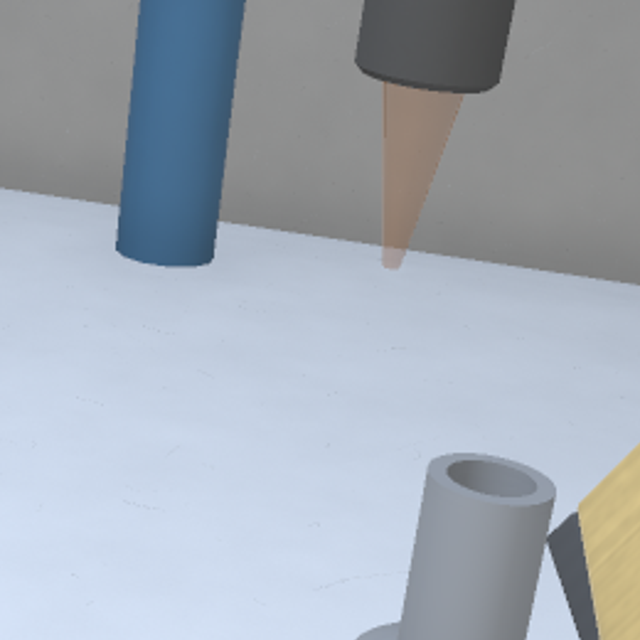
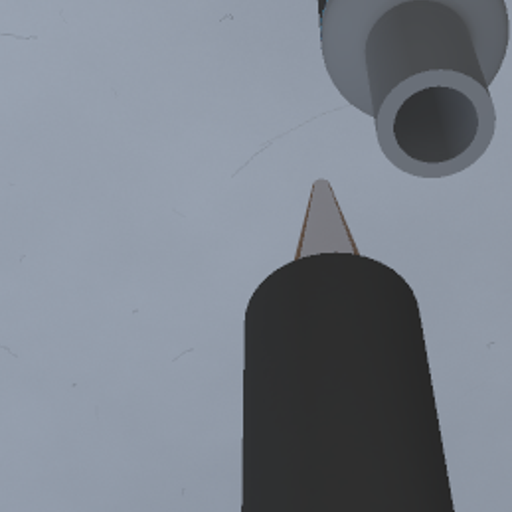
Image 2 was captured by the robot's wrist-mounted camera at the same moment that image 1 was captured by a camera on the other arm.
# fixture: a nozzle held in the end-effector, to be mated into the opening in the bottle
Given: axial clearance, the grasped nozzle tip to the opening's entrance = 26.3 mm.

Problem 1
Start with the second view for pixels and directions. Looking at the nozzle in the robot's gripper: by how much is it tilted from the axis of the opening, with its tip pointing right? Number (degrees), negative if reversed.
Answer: 0
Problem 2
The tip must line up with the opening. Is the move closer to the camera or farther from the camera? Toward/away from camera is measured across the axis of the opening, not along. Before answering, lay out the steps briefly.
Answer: The second view: tip at (321, 186), opening at (435, 125)
The first view: tip at (391, 267), opening at (491, 478)
Let g be the gap along the axis, d the offset away from the second view's camera, and s the offset to the right in the second view
s ≈ -16.3 mm
In the second view it looks 3.7 mm out along the axis: 0.47 g + 0.88 d + 0.09 s = 3.7
In the first view it looks 25.2 mm out along the axis: 0.93 g - 0.34 d + 0.13 s = 25.2
Solving: g = 26.4 mm, d = -8.2 mm
So: Farther
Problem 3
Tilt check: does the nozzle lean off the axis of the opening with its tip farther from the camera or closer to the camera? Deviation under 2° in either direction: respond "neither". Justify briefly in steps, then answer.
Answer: If it were straight, the nozzle would be seen about 30° from end-on
It's seen about 33° from end-on
Its back end leans 33 - 30 = 3° farther from the camera, so its tip points closer to the camera
So: Closer
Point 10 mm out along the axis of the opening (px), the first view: (504, 410)
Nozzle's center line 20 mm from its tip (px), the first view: (417, 121)
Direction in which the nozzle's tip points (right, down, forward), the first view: [-0.11, 0.93, 0.36]
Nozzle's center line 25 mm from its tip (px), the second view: (331, 313)
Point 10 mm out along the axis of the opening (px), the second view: (443, 158)
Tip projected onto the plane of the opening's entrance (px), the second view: (316, 93)
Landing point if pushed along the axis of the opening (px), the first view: (362, 447)
